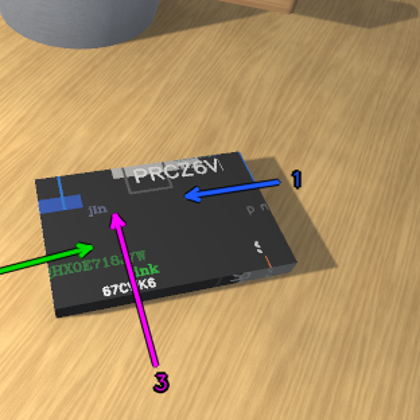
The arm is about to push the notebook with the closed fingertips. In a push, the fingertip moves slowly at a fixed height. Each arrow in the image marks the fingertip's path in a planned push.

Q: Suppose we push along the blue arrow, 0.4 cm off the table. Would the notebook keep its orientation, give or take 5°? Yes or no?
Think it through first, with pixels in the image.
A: The push goes from (277, 182) to (187, 196).
In the image, it goes mostly left.
The center of mass is at (158, 224).
The push's line passes above the center of mass.
Pushing left, above the center of mass, turns it counterclockwise.
Answer: No
